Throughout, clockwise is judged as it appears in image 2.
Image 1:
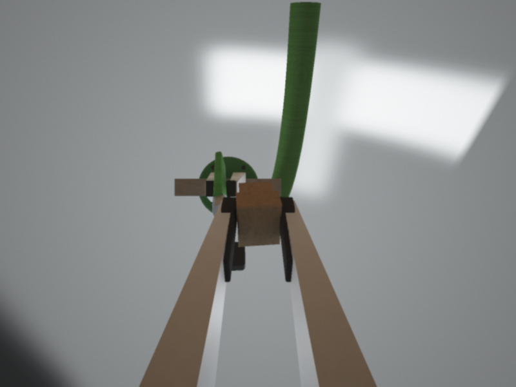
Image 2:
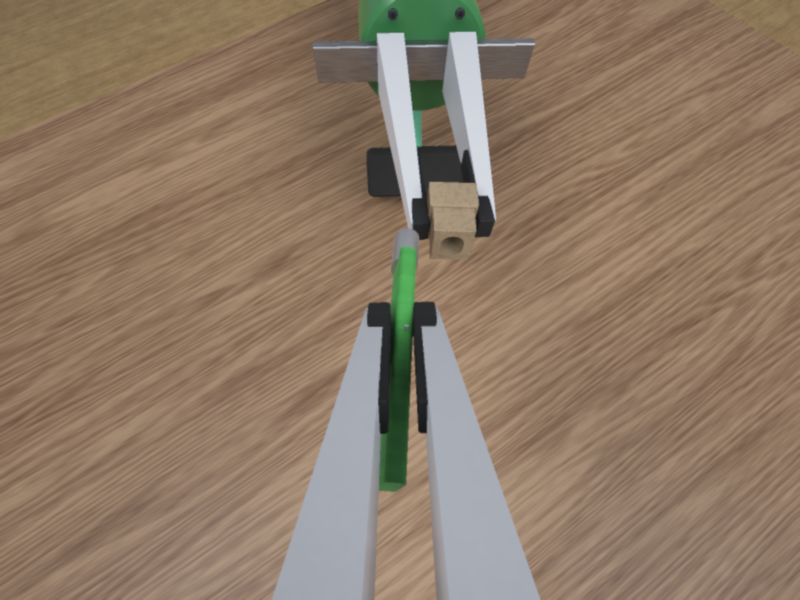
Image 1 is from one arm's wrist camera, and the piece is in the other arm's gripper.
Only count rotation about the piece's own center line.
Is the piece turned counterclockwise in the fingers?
no

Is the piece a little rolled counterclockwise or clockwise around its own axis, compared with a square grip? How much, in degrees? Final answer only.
clockwise, 12.0 deg

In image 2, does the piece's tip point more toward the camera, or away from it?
away
